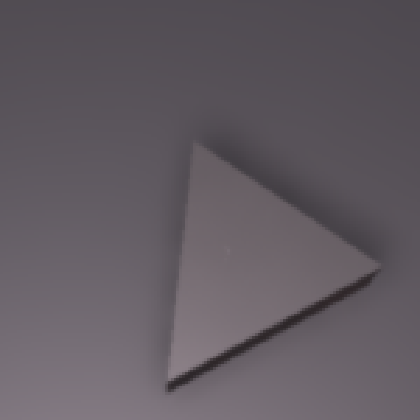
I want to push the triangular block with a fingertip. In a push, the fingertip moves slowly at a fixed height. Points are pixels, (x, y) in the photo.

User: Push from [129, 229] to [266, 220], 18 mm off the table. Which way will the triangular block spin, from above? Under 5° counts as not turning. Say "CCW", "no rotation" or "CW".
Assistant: CW
